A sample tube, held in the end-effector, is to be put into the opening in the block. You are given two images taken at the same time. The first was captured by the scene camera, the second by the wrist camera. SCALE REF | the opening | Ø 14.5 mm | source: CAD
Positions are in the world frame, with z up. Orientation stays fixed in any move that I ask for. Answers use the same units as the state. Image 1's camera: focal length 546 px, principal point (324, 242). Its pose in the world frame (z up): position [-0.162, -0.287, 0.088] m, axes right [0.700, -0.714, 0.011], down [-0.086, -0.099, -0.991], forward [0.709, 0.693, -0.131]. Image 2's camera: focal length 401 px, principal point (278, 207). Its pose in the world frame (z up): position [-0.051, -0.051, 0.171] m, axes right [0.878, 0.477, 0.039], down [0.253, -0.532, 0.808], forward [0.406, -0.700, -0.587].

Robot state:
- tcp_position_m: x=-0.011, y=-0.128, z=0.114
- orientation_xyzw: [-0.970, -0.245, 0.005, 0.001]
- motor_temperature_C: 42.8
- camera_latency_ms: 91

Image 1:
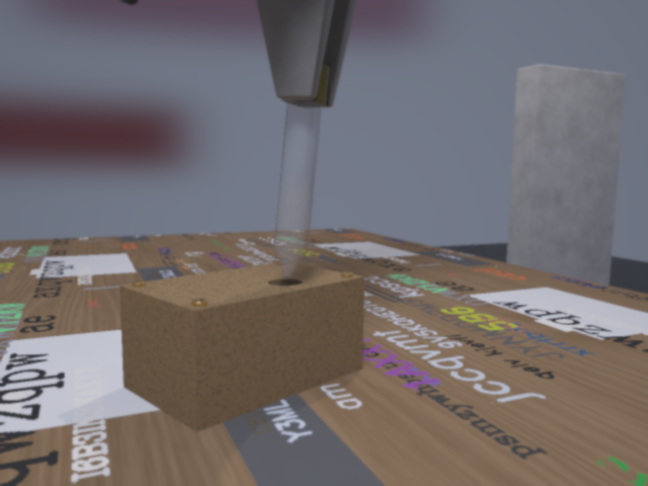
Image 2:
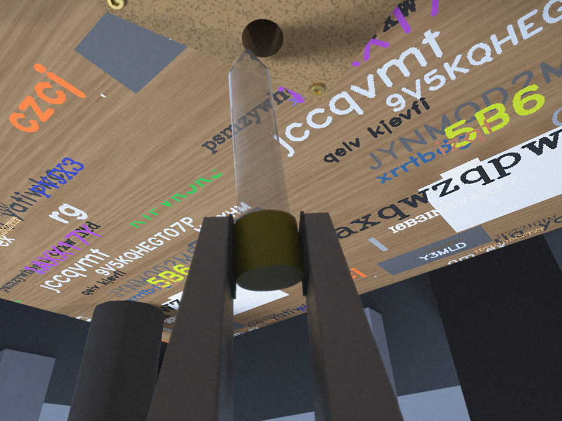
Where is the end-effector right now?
x=-0.011, y=-0.128, z=0.114
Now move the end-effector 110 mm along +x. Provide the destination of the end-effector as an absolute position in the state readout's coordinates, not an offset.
x=0.099, y=-0.128, z=0.114
